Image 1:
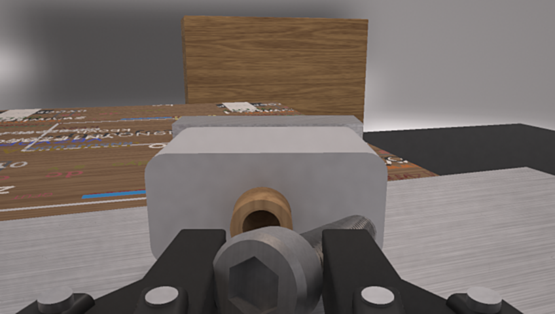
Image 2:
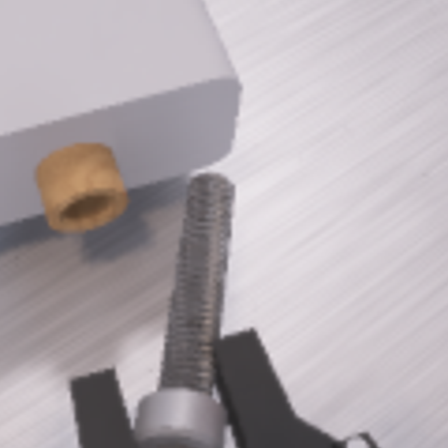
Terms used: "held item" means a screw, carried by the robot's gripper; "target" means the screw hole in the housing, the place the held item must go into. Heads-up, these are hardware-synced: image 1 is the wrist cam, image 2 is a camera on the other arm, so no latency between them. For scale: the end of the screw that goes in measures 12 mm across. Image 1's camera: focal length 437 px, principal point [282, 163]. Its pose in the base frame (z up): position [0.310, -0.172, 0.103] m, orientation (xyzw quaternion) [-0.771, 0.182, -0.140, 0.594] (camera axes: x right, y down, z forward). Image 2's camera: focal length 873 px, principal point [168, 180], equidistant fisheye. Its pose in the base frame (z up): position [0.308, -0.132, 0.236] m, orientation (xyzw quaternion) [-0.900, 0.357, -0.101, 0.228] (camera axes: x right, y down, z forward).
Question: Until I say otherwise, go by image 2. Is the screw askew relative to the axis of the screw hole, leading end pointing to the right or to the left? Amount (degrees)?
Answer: 22 degrees right
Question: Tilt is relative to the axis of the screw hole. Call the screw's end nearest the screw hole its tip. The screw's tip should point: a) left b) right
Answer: a
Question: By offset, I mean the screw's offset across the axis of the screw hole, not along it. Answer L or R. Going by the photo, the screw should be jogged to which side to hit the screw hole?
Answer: L
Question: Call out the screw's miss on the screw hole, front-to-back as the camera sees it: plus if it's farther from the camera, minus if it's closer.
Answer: +5 mm
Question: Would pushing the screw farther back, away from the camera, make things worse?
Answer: Yes
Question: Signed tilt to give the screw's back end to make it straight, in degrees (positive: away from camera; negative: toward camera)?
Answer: +20°
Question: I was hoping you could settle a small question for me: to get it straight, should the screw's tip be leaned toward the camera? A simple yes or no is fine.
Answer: Yes
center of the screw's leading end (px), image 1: [358, 233]
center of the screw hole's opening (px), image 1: [261, 229]
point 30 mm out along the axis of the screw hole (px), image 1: [258, 276]
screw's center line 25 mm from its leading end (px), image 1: [335, 244]
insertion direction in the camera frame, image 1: [-0.02, -0.26, 0.97]
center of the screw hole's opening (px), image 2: [88, 211]
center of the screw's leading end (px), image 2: [212, 187]
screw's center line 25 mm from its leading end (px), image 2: [201, 266]
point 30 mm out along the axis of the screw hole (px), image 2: [124, 322]
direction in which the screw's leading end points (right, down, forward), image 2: [0.13, -0.72, 0.69]
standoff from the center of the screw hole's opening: 3 mm
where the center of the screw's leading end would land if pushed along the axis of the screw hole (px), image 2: [208, 177]
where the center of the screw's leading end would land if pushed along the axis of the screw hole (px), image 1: [356, 229]
